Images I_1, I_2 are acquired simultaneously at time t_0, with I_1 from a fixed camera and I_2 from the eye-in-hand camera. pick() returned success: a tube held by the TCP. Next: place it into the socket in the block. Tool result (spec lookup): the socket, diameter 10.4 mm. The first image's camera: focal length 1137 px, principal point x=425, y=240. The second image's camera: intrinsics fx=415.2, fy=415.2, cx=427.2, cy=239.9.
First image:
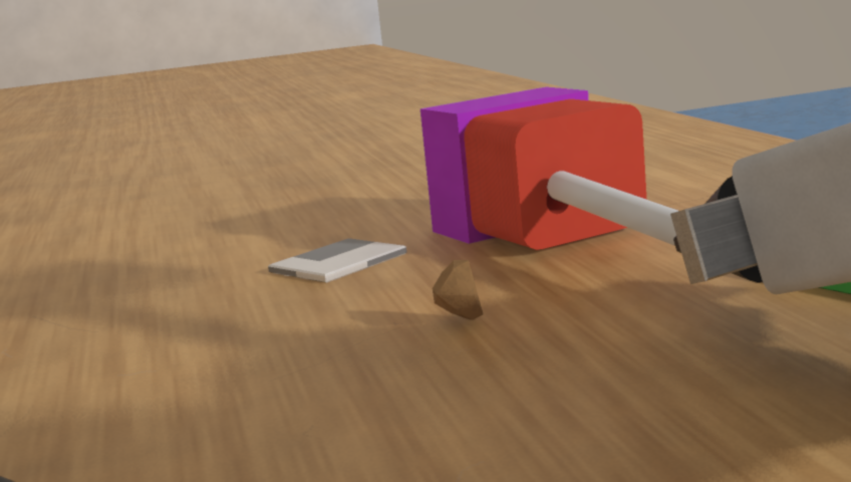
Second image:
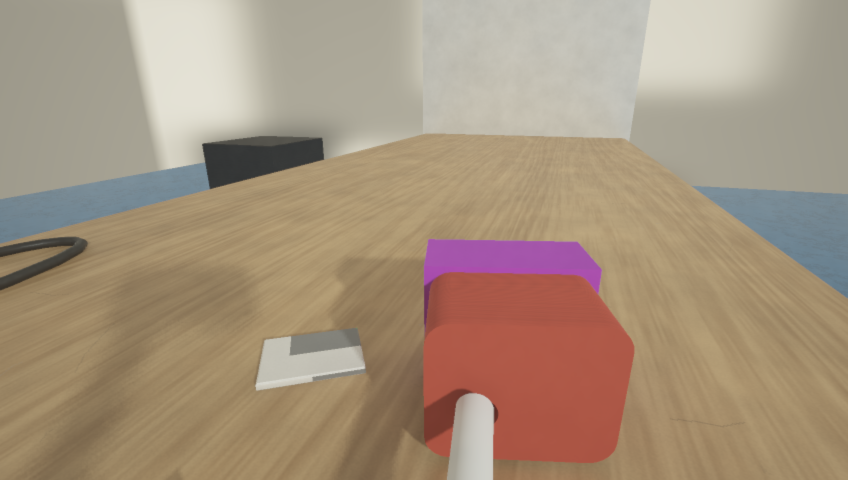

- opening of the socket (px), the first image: x=558, y=199
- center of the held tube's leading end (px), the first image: x=560, y=185
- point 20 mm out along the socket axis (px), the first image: x=592, y=207
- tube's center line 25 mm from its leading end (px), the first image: x=598, y=199
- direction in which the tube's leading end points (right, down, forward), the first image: [-0.40, -0.23, 0.89]
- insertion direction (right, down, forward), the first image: [-0.48, -0.16, 0.86]
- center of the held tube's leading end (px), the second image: x=474, y=408
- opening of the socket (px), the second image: x=480, y=414
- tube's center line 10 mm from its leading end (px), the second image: x=472, y=438
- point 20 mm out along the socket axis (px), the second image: x=485, y=474
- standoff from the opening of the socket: 4.8 mm
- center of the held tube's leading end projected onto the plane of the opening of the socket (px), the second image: x=473, y=396
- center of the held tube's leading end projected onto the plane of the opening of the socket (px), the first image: x=552, y=183
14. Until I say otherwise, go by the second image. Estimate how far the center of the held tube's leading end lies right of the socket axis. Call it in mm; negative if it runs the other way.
-1.4
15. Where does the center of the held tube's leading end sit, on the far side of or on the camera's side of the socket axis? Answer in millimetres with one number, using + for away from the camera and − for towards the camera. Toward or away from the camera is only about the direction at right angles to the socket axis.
-6.3
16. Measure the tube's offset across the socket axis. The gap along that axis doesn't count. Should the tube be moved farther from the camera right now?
Yes
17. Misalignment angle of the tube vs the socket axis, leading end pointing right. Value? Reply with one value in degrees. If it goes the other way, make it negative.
+6
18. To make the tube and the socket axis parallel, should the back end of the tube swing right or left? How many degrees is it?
6° right
